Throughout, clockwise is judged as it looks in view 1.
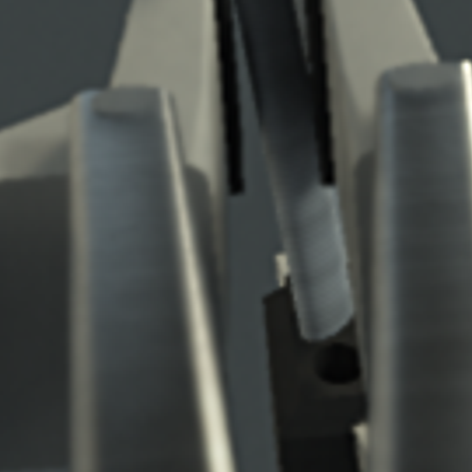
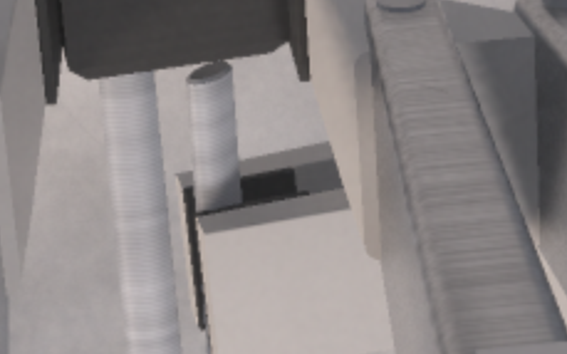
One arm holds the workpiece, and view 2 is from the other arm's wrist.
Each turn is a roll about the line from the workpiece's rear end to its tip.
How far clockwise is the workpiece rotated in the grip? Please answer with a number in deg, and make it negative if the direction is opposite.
30
